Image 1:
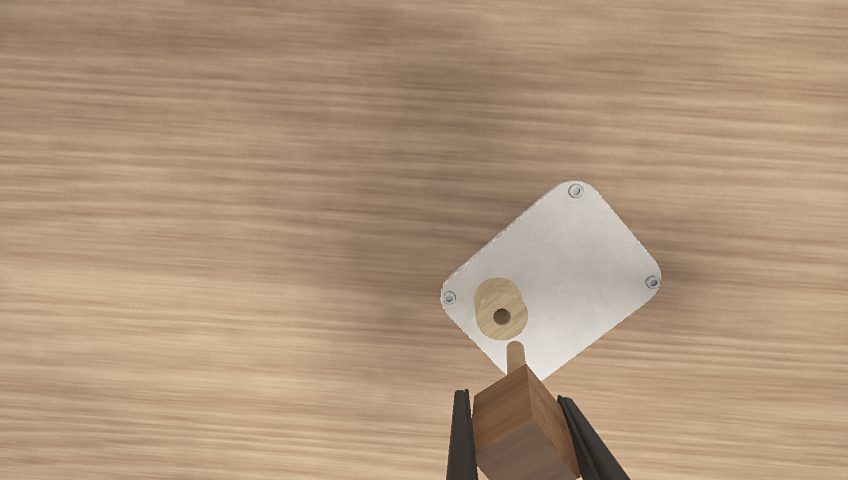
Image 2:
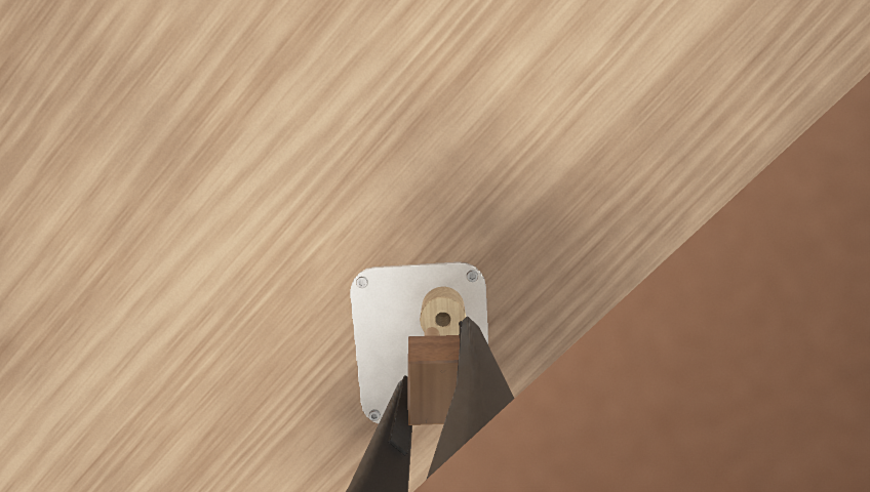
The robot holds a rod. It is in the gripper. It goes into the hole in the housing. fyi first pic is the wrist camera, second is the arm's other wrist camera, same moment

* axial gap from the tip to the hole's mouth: 1.55 cm
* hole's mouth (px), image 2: x=443, y=319
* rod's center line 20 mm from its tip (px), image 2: x=435, y=354
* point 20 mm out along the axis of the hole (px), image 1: x=510, y=346
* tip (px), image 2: x=431, y=334
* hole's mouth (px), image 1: x=502, y=317
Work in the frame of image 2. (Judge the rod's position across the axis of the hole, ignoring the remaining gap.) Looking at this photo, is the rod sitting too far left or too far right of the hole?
It's sitting too far left.
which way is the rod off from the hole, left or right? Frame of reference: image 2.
left
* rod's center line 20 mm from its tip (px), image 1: x=518, y=386
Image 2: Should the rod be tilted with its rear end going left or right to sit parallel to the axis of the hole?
left
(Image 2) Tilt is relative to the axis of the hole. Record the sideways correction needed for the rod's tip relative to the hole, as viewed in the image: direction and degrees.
Right, 4°
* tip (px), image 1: x=515, y=348
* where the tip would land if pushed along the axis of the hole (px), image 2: x=433, y=319
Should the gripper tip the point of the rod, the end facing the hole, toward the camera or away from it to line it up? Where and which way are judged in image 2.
Toward the camera
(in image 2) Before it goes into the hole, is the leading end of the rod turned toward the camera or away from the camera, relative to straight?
away
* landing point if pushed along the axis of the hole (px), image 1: x=508, y=325
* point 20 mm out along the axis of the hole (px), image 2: x=442, y=339
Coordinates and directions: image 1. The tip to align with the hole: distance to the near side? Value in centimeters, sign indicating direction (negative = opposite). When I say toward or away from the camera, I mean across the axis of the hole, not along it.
0.35
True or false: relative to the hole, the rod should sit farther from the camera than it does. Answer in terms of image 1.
False
